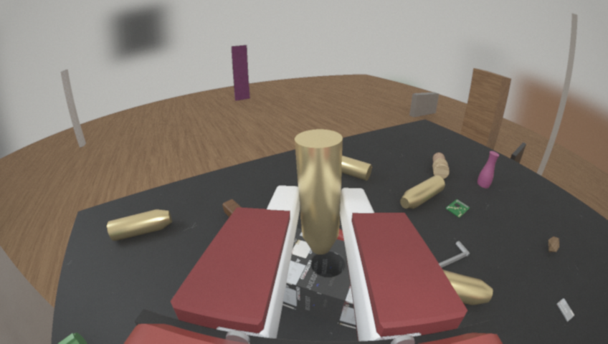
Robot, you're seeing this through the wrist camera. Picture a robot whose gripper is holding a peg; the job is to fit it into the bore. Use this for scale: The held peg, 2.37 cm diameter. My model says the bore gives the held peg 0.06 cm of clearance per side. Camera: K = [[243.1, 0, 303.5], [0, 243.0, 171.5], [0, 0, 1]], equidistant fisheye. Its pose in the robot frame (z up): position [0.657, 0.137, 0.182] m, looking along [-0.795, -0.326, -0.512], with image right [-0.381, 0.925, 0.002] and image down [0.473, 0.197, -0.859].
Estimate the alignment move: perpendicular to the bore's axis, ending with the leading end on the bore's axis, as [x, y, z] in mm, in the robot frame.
[-1.2, 6.2, 0.0]
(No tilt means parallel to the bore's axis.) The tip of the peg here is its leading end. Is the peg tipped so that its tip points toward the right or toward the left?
Its tip points toward the right.
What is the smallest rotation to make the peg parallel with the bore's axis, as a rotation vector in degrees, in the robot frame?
[-3, -1, 0]
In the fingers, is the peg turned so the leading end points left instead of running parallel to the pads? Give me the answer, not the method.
No
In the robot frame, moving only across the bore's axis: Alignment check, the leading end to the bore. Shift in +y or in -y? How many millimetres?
+y, 6.2 mm
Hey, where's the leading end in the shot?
(320, 246)
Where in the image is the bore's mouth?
(328, 263)
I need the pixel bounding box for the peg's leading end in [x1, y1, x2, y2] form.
[310, 239, 330, 254]
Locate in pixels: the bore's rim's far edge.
(329, 250)
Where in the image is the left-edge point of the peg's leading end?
(310, 246)
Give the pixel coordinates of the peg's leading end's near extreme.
(319, 254)
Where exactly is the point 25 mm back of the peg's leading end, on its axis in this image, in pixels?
(320, 220)
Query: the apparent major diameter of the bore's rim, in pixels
34 px
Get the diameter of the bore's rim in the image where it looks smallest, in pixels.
26 px
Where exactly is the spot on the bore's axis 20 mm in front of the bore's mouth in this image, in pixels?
(330, 245)
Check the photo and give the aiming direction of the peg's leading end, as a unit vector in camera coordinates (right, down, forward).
[0.05, 0.86, 0.51]
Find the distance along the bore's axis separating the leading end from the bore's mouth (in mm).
16.9 mm
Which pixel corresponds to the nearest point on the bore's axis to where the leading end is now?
(329, 248)
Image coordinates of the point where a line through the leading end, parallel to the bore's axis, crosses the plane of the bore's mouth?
(319, 262)
